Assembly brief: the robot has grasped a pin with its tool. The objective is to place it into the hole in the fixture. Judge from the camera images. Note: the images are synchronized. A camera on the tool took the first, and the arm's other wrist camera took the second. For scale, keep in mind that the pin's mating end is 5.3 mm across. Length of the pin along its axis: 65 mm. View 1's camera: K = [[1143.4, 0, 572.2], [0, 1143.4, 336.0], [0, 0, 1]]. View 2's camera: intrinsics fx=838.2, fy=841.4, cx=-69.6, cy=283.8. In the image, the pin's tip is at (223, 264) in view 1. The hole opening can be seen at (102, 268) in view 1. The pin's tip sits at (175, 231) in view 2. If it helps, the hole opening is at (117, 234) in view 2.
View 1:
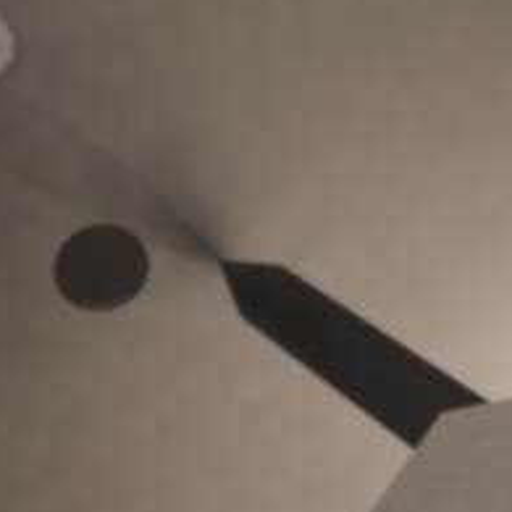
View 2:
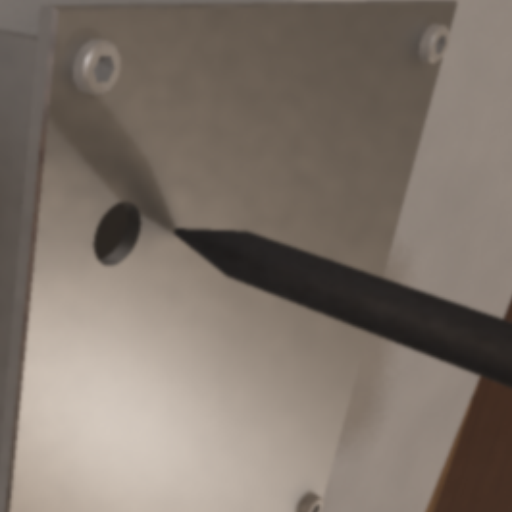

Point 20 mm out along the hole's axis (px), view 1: (184, 357)
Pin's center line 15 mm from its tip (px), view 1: (310, 326)
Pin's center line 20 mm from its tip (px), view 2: (347, 294)
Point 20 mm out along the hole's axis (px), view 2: (282, 299)
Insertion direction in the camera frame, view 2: [-0.58, -0.34, 0.74]
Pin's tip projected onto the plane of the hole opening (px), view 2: (174, 230)
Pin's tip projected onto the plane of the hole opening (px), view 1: (222, 263)
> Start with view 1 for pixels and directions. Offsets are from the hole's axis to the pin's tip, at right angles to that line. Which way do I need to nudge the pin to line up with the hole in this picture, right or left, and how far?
Left, 9.5 mm
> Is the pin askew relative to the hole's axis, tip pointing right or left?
Left
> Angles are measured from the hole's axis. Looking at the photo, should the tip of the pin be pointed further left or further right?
It should be pointed further right.
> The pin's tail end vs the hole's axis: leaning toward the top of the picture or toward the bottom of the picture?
Down
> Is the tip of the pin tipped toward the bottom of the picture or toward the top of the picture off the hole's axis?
Up
